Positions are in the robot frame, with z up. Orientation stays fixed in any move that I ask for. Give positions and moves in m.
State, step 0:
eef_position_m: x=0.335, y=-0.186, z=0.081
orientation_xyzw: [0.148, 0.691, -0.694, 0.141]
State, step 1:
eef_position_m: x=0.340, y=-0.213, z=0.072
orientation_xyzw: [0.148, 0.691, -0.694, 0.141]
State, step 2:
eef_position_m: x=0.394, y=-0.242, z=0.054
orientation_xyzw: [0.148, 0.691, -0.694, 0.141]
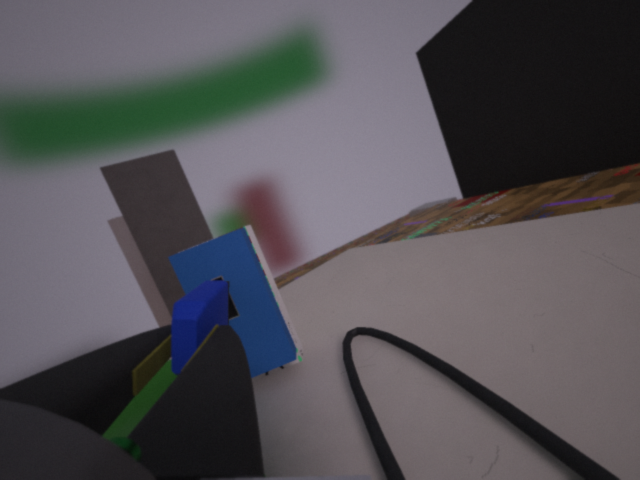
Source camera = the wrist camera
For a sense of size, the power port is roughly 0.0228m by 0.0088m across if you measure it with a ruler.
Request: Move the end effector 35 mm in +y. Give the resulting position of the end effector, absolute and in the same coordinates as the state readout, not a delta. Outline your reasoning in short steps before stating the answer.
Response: Now at x=0.394, y=-0.242, z=0.054
Move by x=0.000, y=0.035, z=0.000
x: 0.394 + 0.000 = 0.394
y: -0.242 + 0.035 = -0.207
z: 0.054 + 0.000 = 0.054
Answer: x=0.394, y=-0.207, z=0.054
